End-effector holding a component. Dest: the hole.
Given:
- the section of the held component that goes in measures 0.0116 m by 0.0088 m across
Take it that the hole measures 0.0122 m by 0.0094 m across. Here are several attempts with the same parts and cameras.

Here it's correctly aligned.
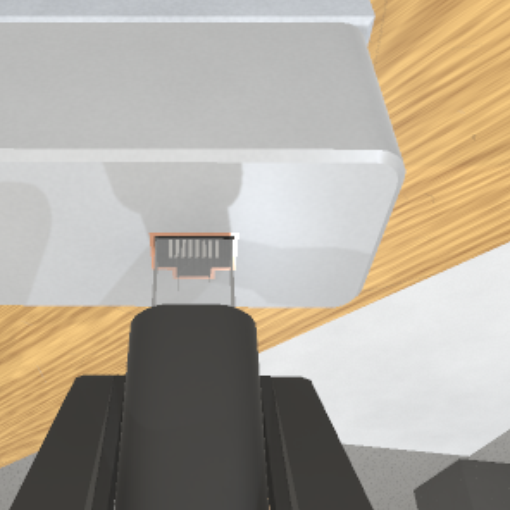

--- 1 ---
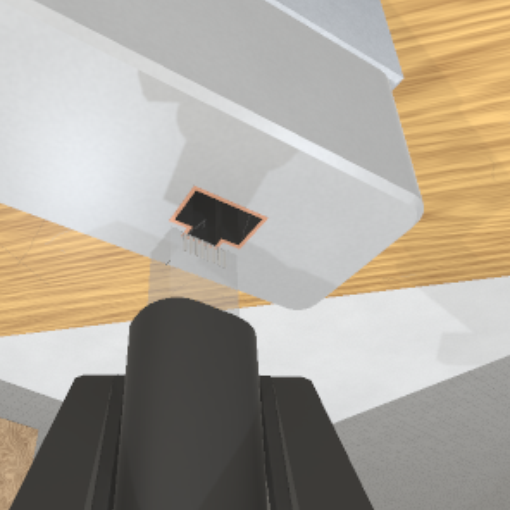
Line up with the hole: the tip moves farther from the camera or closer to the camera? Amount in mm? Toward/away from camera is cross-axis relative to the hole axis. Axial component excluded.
Closer, 1.4 mm

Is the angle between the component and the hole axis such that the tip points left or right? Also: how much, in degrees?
Left, 1°

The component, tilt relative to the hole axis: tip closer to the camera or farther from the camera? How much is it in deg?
Farther, 1°

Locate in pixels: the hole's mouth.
(218, 219)

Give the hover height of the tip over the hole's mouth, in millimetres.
5.9 mm

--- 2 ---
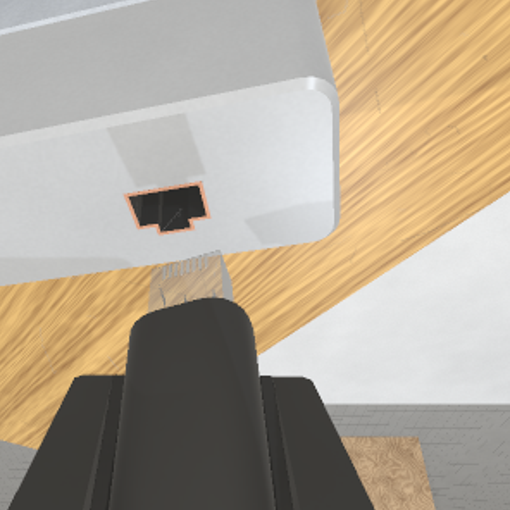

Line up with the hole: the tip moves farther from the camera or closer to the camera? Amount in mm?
Closer, 2.9 mm

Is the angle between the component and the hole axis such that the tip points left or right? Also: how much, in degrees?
0°

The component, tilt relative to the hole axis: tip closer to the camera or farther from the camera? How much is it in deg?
Farther, 13°

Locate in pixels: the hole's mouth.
(168, 206)

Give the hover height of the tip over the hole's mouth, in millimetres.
12.8 mm

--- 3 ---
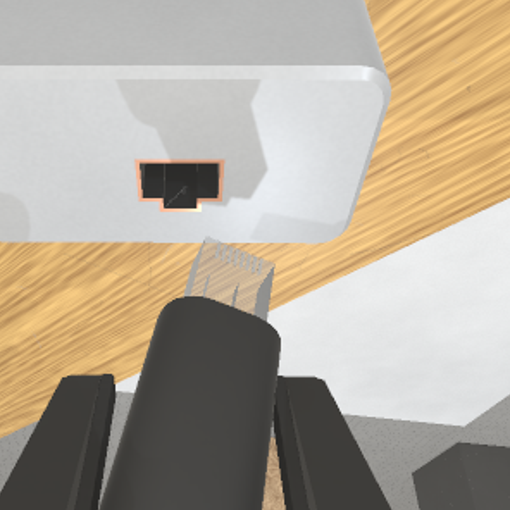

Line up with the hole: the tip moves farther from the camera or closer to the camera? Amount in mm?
Closer, 8.8 mm

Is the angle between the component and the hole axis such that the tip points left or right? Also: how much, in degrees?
Right, 10°

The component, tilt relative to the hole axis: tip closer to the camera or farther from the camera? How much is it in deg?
Farther, 7°

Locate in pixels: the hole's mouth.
(179, 181)

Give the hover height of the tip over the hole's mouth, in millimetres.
9.3 mm

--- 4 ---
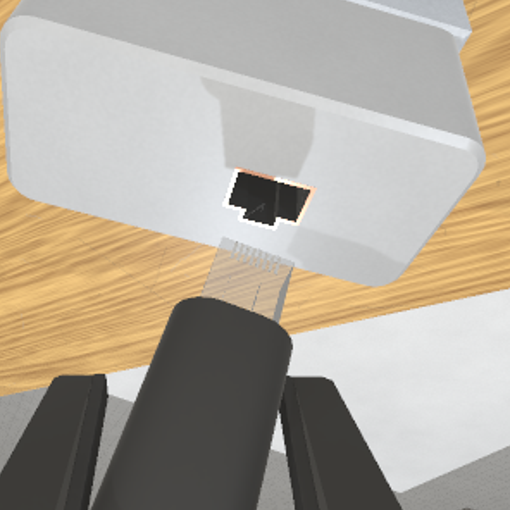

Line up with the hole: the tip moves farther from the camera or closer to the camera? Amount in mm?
Closer, 3.2 mm

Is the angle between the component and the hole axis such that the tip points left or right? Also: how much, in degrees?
Right, 8°

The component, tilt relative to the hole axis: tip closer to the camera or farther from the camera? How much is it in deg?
Farther, 2°

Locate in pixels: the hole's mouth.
(268, 197)

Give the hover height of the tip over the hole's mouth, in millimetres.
12.0 mm

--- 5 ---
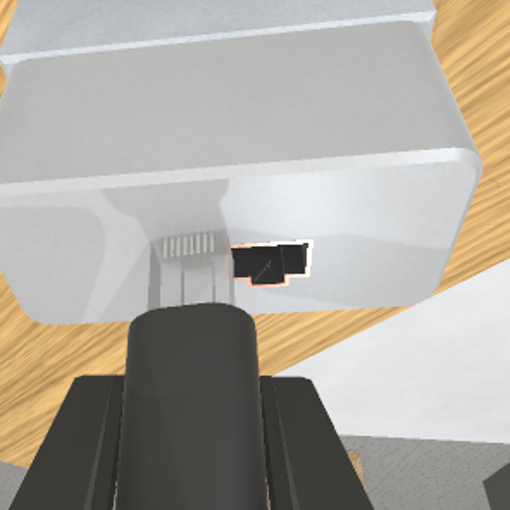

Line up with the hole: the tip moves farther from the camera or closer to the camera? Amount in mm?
Farther, 4.2 mm

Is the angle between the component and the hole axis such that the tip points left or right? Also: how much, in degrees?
0°

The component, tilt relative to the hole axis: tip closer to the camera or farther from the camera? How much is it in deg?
Closer, 3°

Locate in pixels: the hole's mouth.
(268, 261)

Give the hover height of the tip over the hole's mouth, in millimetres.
0.4 mm

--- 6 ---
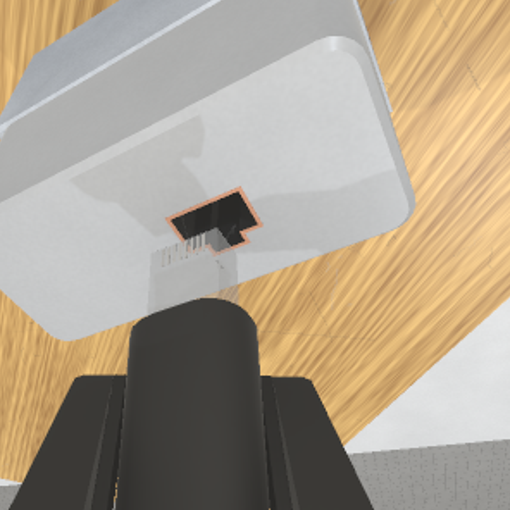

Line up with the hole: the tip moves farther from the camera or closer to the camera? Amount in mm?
Closer, 1.9 mm

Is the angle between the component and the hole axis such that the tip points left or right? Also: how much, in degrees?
Left, 4°

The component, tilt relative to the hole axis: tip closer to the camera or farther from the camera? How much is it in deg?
Closer, 5°

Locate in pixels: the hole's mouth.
(214, 222)

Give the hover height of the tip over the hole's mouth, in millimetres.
5.5 mm

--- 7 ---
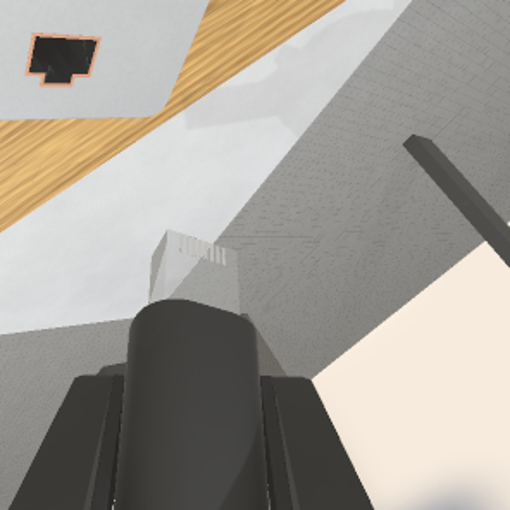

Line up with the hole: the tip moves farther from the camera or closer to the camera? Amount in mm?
Closer, 1.2 mm

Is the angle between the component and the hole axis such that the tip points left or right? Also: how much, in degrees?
Right, 23°

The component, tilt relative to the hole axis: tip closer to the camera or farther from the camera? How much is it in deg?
Farther, 21°

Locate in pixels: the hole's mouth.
(63, 56)

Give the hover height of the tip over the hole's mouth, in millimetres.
47.7 mm
